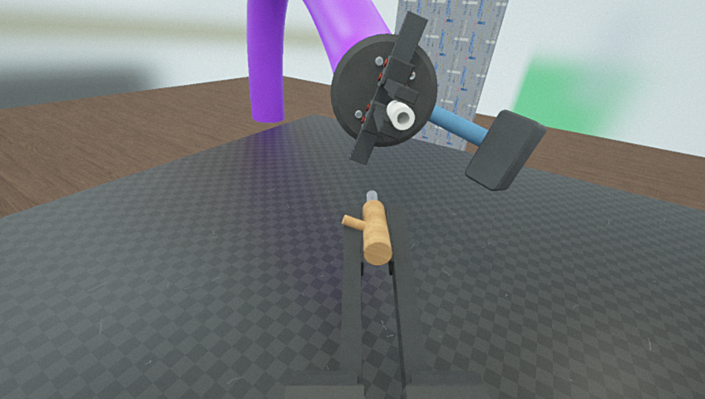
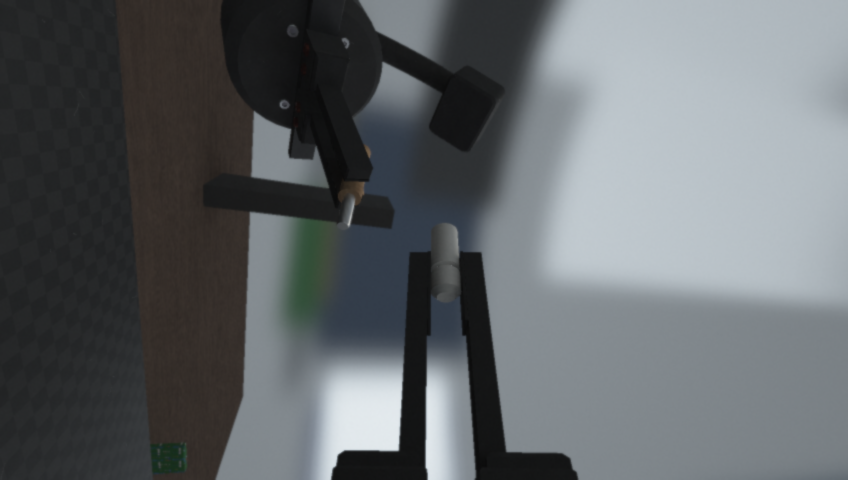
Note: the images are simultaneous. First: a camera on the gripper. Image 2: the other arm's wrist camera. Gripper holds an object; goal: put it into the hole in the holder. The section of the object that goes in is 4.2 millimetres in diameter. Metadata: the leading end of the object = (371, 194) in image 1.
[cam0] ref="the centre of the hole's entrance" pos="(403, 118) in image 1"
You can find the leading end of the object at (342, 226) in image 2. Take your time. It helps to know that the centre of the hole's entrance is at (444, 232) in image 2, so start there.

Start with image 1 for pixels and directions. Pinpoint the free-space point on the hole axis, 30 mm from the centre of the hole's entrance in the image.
(418, 136)
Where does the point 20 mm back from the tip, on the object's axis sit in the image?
(374, 217)
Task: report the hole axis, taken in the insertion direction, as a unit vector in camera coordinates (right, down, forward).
[0.02, -0.43, 0.90]
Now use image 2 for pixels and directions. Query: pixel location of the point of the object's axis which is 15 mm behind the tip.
(350, 195)
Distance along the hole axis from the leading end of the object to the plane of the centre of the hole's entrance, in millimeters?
2 mm
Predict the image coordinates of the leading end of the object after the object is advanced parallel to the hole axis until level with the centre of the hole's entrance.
(341, 230)
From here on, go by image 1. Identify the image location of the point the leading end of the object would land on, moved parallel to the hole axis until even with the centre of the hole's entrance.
(371, 192)
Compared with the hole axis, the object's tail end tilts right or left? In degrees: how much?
0°
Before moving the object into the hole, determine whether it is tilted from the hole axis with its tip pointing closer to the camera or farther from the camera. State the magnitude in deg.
0°
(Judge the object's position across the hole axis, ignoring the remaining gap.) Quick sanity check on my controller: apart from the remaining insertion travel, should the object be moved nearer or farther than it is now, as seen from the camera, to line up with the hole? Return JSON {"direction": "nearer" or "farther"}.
{"direction": "nearer"}
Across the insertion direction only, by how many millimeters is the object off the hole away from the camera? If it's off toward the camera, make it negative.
+26 mm
